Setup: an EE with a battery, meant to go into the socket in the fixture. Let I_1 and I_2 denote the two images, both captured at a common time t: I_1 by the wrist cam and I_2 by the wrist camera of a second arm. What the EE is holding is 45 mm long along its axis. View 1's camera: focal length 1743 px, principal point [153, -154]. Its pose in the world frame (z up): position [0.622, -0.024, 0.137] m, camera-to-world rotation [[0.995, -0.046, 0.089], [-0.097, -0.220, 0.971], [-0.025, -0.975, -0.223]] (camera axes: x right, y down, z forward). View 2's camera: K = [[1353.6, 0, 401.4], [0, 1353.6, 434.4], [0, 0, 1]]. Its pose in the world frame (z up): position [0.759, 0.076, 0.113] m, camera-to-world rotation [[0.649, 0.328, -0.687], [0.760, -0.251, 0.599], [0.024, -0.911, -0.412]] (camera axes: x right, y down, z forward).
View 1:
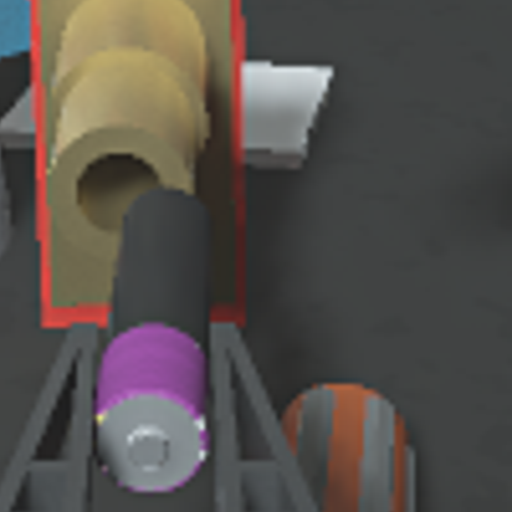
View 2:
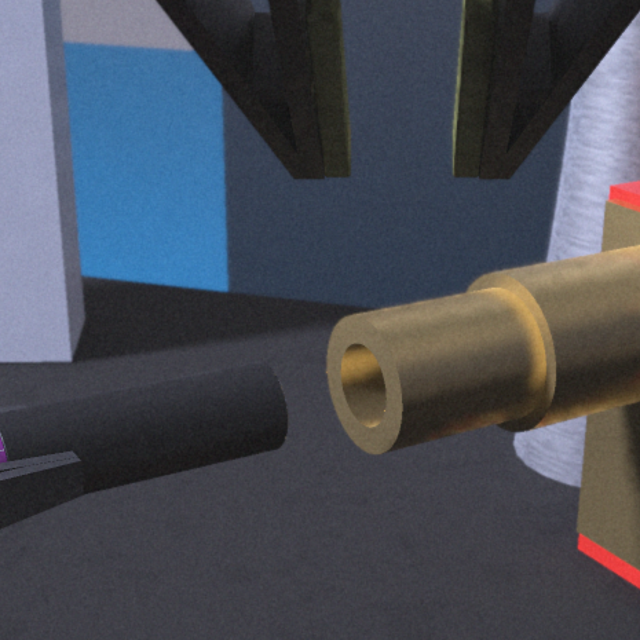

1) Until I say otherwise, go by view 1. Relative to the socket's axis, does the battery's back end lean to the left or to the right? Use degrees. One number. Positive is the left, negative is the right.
1
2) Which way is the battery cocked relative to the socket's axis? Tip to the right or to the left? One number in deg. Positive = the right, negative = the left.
1
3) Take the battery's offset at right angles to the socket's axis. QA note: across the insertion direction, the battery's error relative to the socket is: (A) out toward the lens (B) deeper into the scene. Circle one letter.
A
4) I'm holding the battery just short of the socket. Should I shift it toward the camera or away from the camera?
I should shift it away from the camera.
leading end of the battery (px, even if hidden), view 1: [167, 228]
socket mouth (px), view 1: [119, 193]
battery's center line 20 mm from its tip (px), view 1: [160, 313]
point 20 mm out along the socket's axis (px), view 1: [112, 267]
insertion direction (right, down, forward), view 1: [0.02, -0.22, 0.97]
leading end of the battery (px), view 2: [269, 405]
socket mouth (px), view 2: [363, 385]
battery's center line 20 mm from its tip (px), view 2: [106, 440]
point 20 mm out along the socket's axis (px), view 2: [221, 417]
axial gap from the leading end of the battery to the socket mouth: 16.9 mm
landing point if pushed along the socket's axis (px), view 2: [390, 377]
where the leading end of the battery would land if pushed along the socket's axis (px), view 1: [169, 168]
